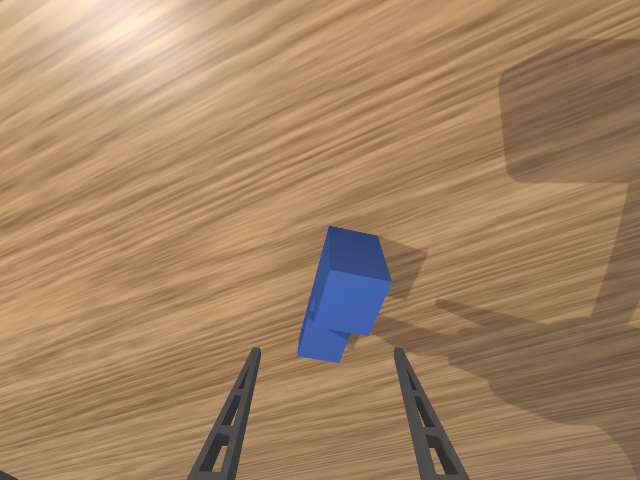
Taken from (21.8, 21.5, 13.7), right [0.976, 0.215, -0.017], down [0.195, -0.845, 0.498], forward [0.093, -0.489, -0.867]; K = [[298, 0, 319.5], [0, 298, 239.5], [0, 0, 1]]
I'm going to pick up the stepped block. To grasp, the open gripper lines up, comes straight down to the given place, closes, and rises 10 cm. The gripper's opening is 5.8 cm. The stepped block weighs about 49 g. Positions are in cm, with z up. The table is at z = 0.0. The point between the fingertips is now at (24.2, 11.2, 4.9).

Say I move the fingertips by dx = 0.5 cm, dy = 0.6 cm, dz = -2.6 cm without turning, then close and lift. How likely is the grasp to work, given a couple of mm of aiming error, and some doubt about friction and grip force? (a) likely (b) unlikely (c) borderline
c

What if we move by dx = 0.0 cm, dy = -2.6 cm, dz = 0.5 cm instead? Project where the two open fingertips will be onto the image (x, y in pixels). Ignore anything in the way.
(251, 398) and (377, 398)

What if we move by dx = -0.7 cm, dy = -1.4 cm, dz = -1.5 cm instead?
(248, 343) and (365, 343)
